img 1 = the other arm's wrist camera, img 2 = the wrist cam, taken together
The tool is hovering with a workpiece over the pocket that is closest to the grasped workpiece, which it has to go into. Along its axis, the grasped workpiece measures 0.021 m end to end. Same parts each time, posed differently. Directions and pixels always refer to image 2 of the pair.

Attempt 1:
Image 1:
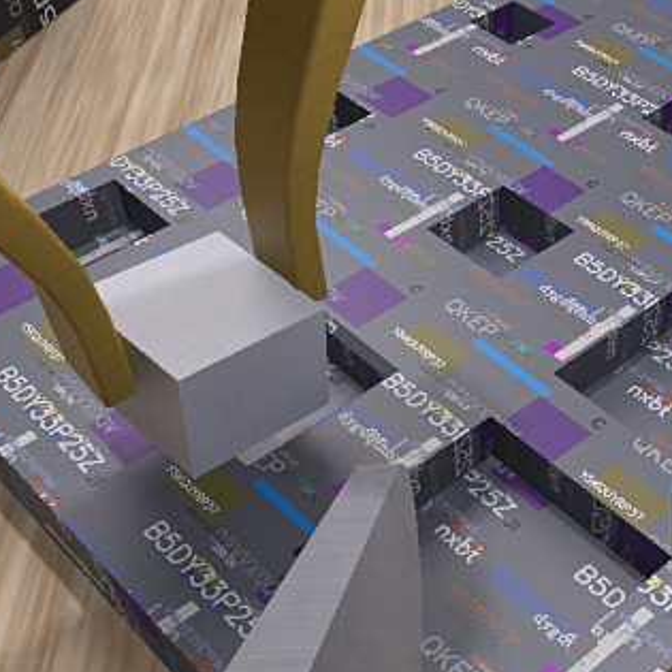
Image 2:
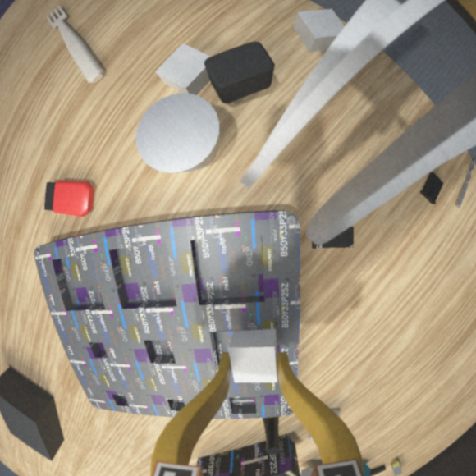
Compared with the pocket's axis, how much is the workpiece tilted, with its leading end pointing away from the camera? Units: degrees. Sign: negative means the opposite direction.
0
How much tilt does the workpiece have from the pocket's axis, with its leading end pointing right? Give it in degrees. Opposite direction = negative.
7
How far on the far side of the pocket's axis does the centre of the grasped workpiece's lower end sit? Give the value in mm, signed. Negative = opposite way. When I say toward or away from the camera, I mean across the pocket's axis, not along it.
-9.6

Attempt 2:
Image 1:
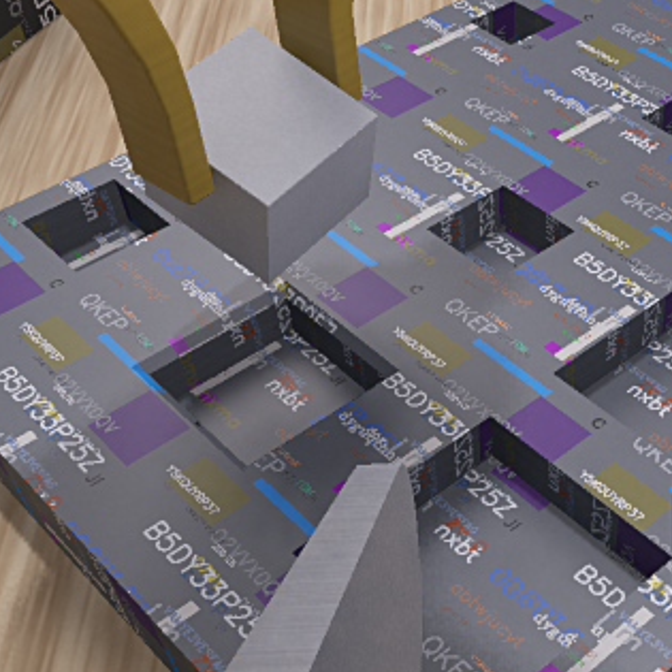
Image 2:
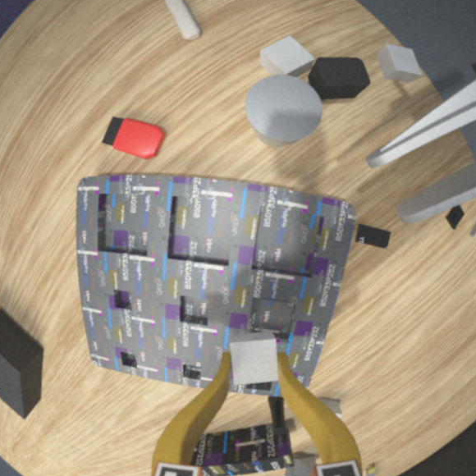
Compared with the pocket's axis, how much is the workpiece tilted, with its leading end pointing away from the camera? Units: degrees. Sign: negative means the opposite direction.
16
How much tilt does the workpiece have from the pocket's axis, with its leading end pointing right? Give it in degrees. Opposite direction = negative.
-4
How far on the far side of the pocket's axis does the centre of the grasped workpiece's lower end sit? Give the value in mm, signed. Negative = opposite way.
9.9

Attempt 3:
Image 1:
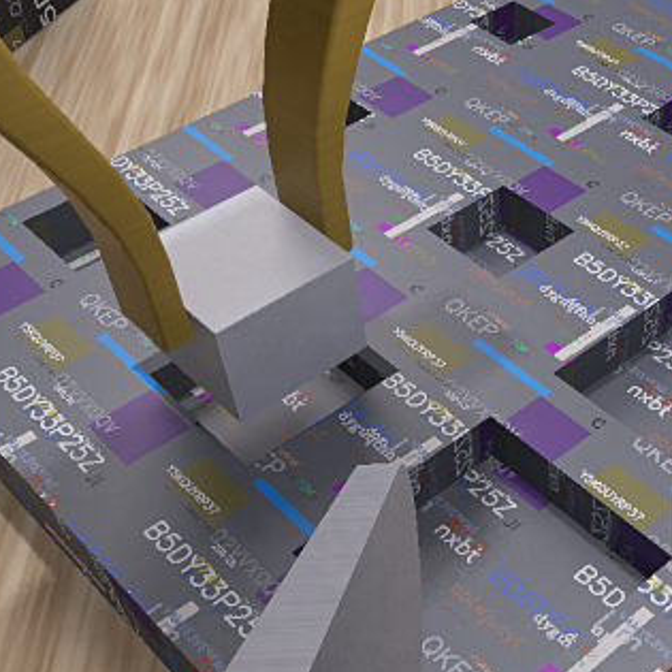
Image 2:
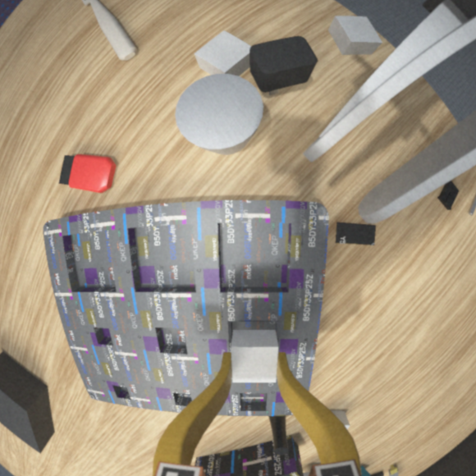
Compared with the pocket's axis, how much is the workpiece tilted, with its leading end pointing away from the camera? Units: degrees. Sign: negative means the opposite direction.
0
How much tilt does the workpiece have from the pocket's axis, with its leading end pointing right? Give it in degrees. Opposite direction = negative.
0
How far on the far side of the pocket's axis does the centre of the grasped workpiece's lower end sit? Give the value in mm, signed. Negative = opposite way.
0.0

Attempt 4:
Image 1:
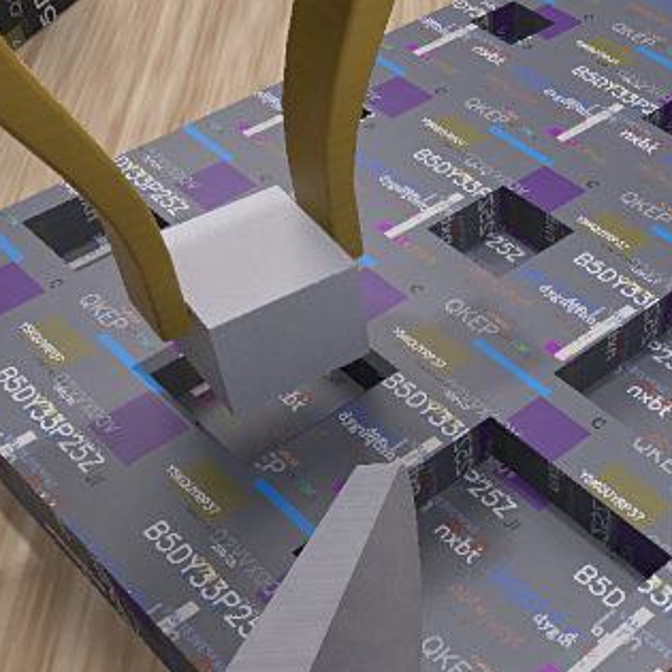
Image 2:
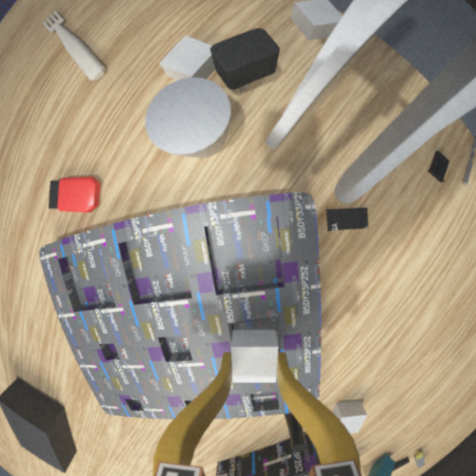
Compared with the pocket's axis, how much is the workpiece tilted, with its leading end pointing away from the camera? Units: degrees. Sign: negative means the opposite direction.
0
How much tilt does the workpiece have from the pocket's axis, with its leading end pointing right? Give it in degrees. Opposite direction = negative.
0
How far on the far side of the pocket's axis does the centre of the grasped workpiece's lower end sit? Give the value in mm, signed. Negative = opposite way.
1.7

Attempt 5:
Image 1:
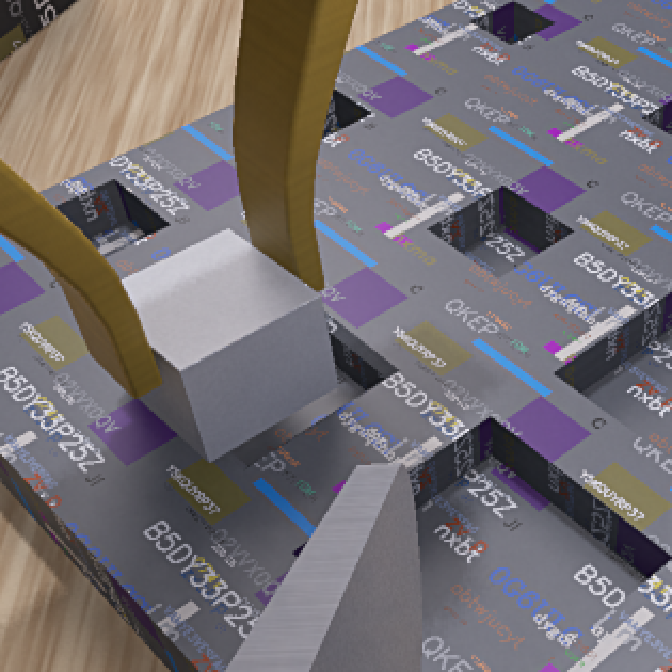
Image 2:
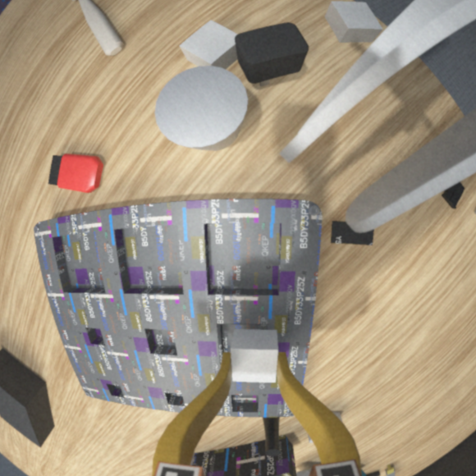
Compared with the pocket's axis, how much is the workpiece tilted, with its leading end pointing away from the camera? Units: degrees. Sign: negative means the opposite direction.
-3
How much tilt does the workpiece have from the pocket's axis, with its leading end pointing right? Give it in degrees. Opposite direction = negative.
2
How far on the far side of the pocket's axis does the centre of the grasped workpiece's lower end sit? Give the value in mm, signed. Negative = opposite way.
-1.1
